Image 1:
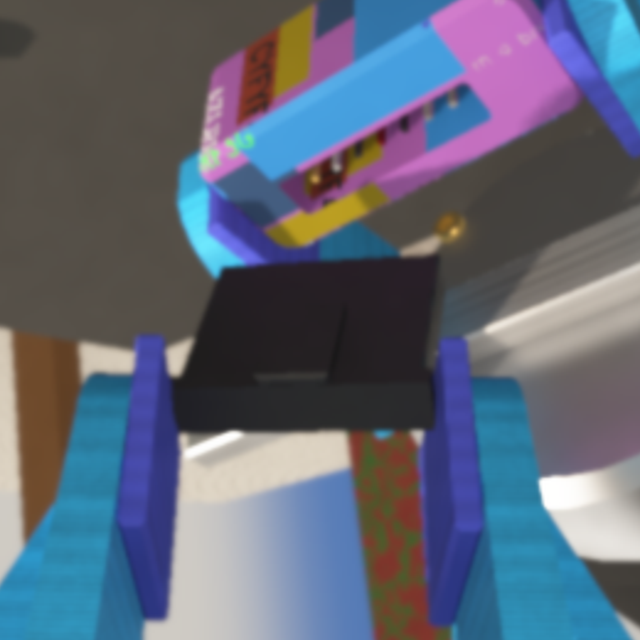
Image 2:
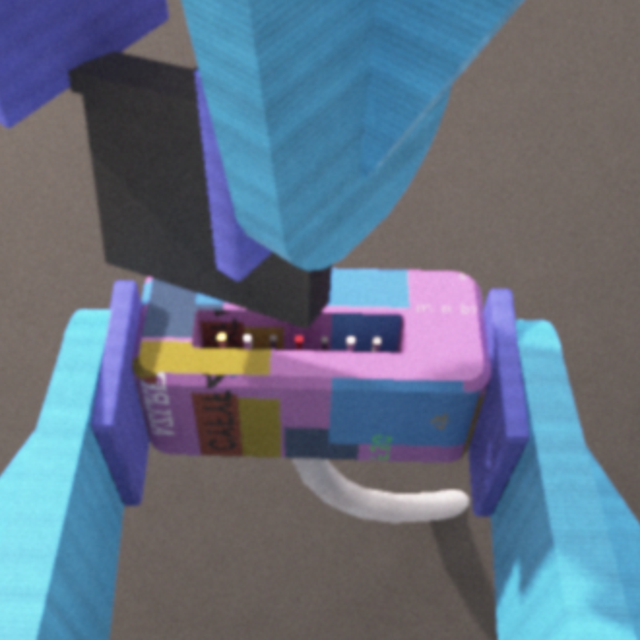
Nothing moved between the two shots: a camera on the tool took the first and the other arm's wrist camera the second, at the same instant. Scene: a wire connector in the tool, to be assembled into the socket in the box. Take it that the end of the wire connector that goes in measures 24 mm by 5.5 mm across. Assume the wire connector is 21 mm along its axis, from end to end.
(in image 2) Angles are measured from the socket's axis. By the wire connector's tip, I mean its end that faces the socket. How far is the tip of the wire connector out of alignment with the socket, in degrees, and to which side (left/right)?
2 degrees, left
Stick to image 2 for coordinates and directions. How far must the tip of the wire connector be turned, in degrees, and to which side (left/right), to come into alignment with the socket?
2 degrees, right
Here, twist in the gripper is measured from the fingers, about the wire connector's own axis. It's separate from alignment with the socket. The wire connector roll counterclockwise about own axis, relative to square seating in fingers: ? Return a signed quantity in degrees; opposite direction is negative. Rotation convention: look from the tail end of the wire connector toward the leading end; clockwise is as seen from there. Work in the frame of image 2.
+11
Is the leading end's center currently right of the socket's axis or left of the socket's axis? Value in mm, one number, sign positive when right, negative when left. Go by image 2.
-8.9
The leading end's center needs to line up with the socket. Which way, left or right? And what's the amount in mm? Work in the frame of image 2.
8.9 mm right
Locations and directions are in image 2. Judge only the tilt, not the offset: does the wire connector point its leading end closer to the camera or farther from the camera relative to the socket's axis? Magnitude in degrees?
13 degrees closer
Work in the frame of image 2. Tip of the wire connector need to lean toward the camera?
No
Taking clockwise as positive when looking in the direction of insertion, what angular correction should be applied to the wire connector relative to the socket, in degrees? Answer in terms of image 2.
-26°
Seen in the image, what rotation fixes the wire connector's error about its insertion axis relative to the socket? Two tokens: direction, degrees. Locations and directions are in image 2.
anticlockwise 26
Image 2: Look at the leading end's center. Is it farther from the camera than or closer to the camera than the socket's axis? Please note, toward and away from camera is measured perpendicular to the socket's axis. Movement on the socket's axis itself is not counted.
closer
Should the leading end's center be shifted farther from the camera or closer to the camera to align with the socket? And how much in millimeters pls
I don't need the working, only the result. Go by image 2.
2.4 mm farther
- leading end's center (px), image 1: (331, 279)
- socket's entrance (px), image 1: (381, 152)
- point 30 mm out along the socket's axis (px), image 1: (380, 372)
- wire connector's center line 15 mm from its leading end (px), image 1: (308, 369)
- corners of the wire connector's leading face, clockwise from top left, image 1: (220, 264), (440, 251), (446, 294), (231, 304)
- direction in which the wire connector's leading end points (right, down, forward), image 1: [0.20, -0.66, 0.72]
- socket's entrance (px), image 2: (299, 330)
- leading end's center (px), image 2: (214, 282)
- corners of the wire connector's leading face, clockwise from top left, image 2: (103, 264), (133, 239), (332, 302), (307, 332)
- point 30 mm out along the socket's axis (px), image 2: (301, 116)
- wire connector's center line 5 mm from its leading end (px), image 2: (212, 241)
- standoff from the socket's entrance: 11.5 mm
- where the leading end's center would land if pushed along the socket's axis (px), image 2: (221, 351)
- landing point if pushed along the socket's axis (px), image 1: (334, 204)
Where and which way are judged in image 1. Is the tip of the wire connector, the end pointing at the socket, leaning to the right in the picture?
Yes
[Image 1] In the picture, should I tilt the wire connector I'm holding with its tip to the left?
Yes
